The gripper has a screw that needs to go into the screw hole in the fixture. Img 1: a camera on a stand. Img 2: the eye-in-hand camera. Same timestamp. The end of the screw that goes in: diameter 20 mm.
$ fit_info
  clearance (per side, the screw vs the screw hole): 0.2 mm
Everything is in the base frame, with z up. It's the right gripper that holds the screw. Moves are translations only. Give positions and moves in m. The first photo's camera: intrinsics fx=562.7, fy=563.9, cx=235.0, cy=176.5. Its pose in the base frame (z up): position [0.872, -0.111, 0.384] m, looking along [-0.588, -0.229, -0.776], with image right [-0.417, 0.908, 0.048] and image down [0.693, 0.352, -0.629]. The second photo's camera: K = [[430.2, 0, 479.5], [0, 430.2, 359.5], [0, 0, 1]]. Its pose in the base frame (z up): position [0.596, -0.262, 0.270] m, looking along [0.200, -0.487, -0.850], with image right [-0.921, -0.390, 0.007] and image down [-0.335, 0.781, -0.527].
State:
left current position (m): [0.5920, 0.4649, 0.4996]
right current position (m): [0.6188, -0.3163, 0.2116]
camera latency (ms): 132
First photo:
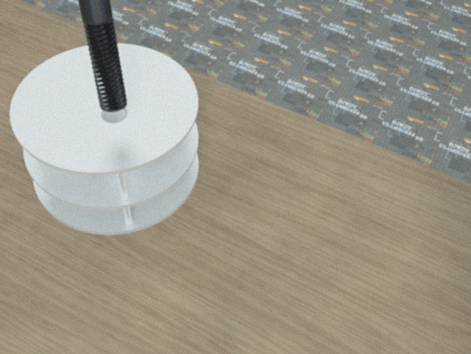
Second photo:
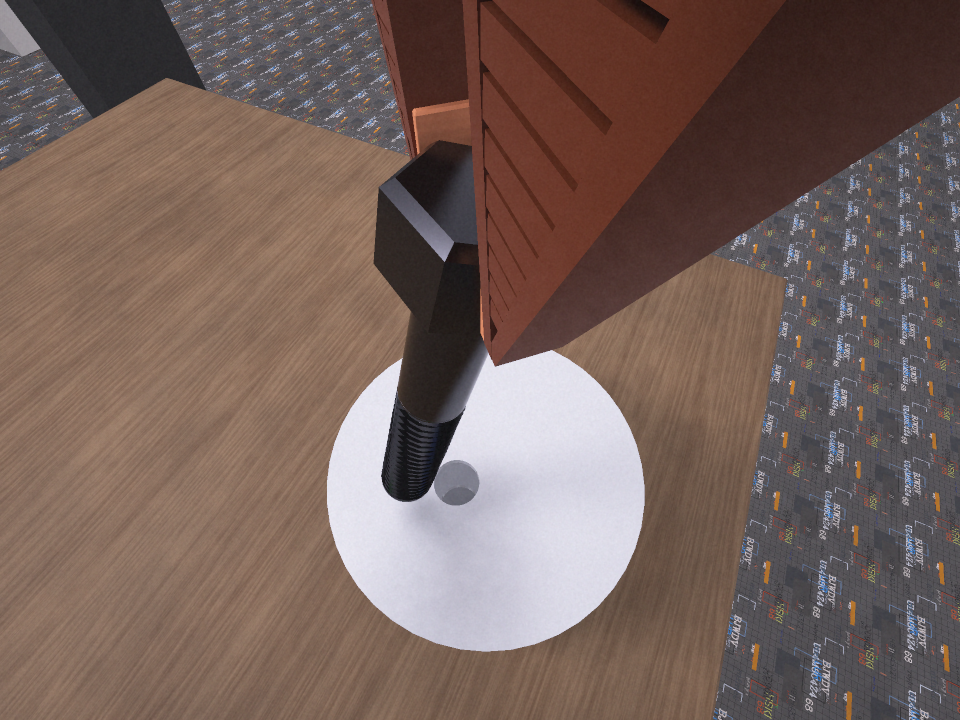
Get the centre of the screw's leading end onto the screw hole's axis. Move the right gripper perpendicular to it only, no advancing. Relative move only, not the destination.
[-0.0142, -0.0123, 0.0000]
